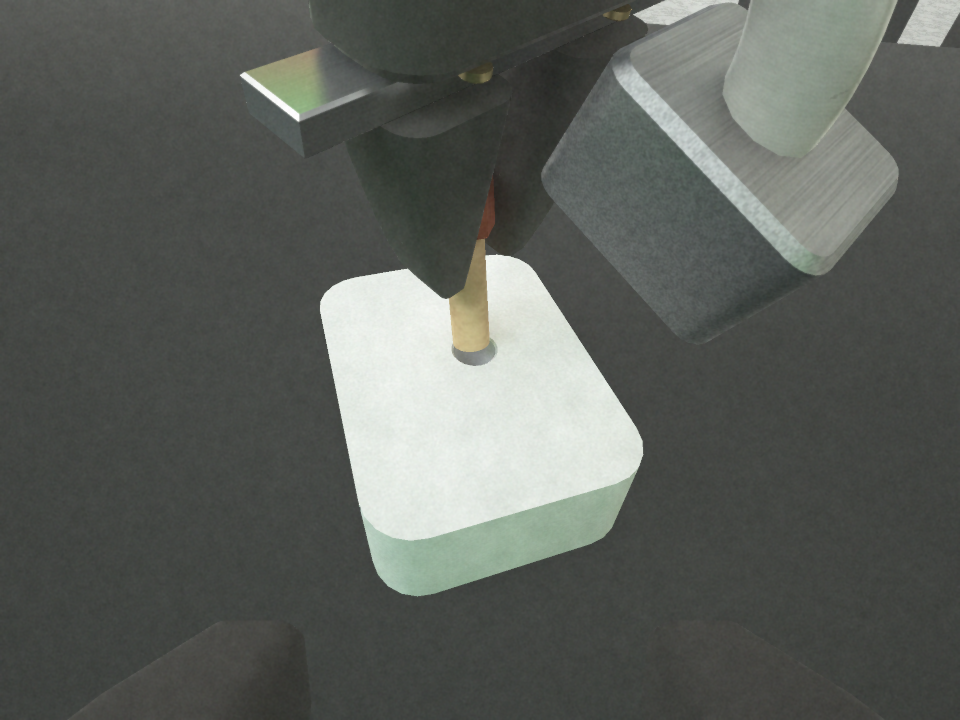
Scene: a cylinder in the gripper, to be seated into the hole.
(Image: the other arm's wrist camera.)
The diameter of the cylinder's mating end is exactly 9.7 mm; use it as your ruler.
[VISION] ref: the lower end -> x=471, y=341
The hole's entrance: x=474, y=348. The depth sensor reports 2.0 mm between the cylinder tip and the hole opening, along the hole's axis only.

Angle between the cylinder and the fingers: 21.0°
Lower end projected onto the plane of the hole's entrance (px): x=471, y=346
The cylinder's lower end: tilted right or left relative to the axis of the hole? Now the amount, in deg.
5.2° right
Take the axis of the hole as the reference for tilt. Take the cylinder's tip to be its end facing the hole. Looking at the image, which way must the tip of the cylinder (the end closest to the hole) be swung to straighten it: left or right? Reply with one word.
left
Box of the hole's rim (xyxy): [453, 334, 495, 364]
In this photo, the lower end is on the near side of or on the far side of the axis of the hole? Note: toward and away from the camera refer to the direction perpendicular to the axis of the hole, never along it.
Far side
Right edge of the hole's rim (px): x=495, y=349
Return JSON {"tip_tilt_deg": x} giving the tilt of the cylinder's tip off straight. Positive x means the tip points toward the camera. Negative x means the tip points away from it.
{"tip_tilt_deg": 9.8}
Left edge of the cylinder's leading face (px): x=453, y=341
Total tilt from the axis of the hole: 11.0°
